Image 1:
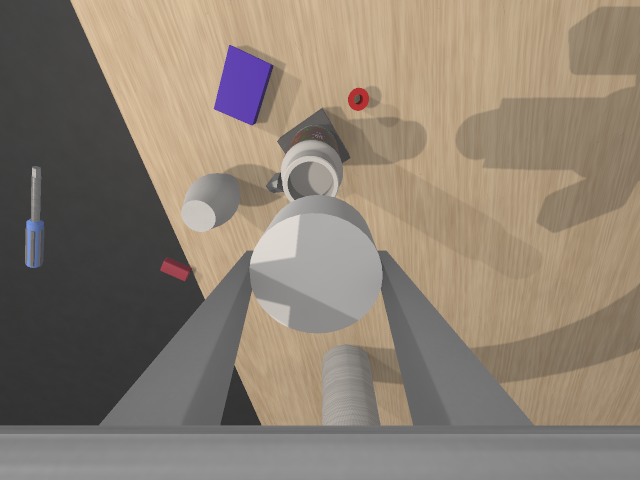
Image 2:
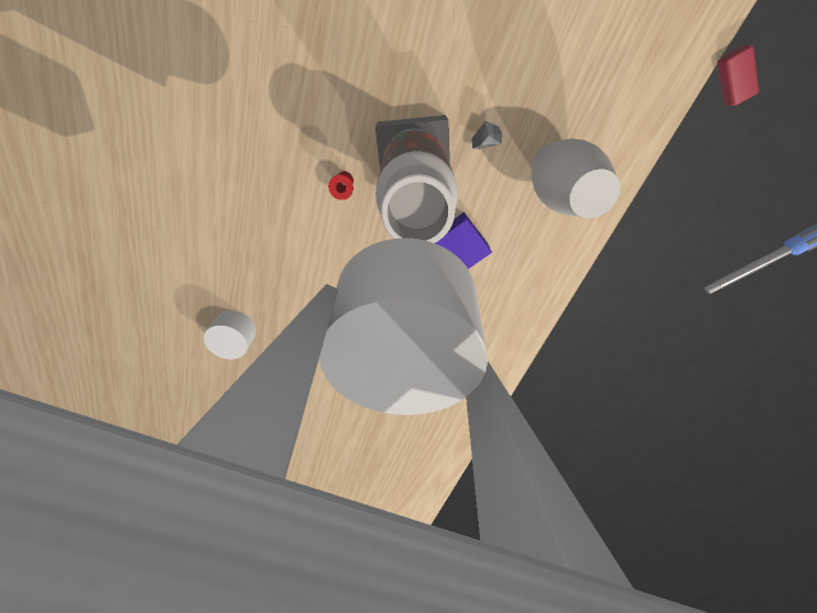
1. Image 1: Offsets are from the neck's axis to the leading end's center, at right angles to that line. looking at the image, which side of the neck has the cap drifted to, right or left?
right
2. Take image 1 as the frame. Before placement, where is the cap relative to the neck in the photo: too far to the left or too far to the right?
It's too far to the right.
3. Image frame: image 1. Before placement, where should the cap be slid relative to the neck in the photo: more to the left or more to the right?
It should be slid more to the left.
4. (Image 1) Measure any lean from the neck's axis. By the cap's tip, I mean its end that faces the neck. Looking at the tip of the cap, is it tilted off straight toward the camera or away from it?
Away
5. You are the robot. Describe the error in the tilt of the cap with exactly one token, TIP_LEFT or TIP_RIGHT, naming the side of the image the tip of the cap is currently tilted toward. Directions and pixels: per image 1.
TIP_RIGHT
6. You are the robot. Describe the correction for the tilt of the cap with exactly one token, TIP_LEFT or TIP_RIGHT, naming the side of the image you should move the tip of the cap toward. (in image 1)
TIP_LEFT
